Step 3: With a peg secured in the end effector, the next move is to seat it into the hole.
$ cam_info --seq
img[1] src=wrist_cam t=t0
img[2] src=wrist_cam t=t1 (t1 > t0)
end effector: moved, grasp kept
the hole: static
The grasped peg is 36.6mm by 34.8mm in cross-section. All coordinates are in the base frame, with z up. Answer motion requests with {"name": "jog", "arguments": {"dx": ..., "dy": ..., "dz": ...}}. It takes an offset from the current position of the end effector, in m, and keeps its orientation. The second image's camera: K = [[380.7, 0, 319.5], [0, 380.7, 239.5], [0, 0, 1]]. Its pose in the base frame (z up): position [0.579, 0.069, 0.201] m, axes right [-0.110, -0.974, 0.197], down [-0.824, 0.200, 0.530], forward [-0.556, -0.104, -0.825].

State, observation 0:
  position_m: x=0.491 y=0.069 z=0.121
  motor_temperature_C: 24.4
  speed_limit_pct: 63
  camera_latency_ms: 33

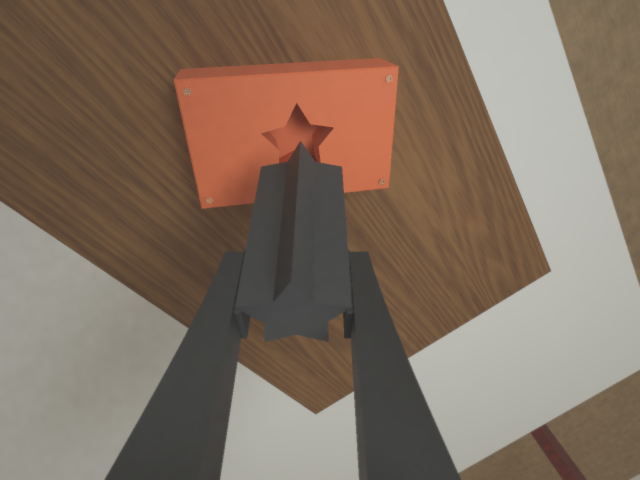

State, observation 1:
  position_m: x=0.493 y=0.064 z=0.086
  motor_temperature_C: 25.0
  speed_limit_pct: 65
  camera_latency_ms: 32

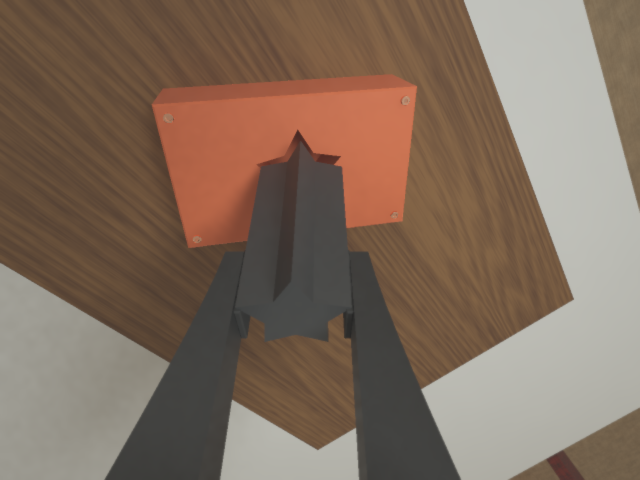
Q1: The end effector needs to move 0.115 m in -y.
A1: {"name": "jog", "arguments": {"dx": 0.000, "dy": -0.115, "dz": 0.000}}
